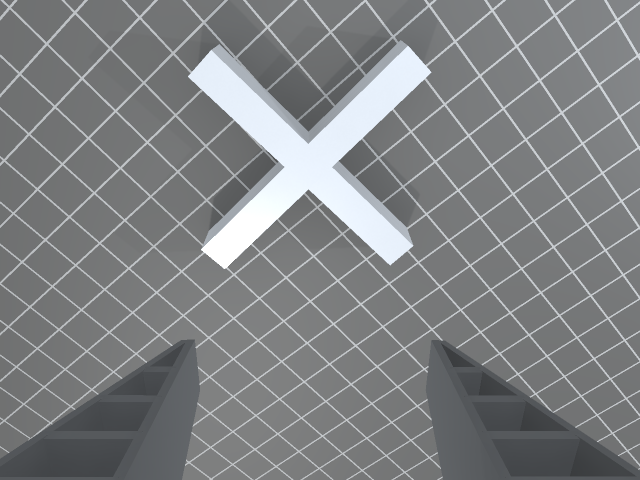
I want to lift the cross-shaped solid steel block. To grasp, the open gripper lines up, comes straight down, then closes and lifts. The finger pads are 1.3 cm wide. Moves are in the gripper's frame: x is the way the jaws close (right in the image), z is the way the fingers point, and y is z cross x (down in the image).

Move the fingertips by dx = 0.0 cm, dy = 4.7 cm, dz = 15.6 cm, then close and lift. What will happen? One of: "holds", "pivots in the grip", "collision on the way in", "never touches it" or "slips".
collision on the way in

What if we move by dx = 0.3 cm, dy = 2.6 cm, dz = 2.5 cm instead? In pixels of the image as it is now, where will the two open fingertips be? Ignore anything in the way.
(234, 383) and (414, 383)

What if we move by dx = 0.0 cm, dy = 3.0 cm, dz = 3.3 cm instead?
(227, 374) and (398, 375)

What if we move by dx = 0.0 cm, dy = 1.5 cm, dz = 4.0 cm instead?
(228, 320) and (398, 321)

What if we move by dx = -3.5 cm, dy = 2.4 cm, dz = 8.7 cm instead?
(153, 271) and (286, 271)
